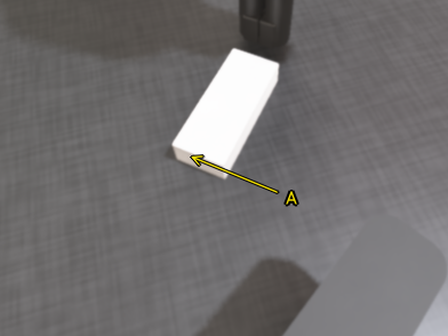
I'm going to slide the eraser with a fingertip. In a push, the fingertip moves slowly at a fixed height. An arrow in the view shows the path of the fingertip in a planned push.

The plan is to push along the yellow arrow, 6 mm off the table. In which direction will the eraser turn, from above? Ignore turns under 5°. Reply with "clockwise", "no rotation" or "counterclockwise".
clockwise
